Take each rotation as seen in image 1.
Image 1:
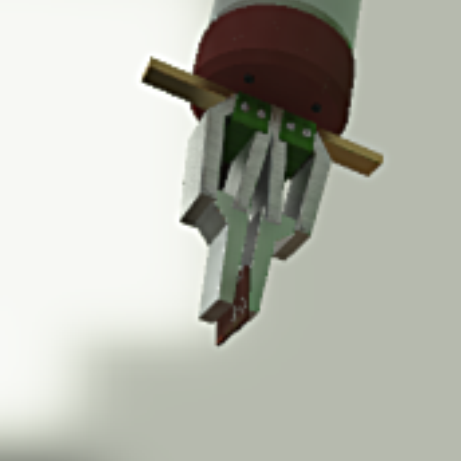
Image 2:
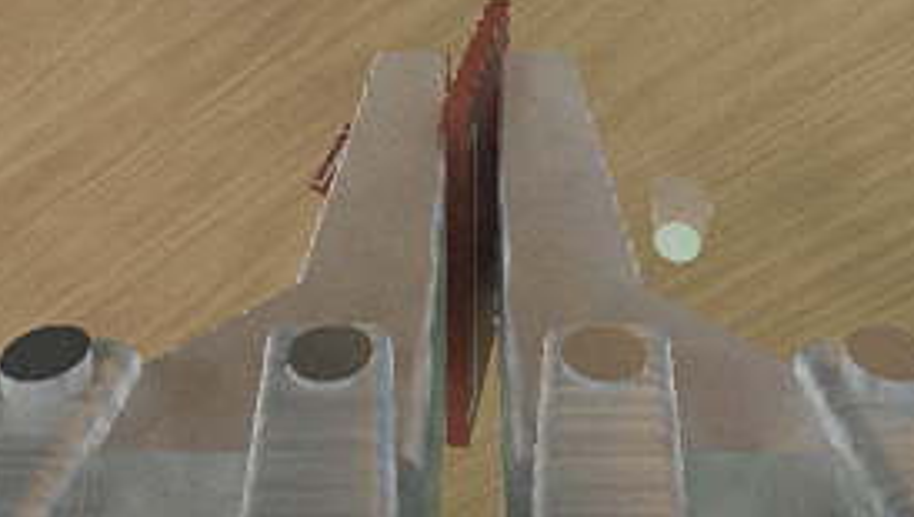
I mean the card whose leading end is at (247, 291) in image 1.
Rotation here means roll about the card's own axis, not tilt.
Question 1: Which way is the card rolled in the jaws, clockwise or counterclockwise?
Counterclockwise

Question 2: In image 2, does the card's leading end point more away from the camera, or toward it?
Away

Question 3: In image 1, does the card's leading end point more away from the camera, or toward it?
Toward
